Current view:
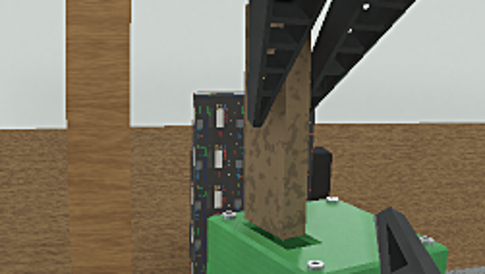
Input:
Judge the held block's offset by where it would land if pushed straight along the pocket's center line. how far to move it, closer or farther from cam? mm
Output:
closer, 5 mm

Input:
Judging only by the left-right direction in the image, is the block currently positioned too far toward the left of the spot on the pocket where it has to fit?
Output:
Yes

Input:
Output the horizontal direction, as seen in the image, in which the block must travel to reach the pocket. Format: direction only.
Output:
right
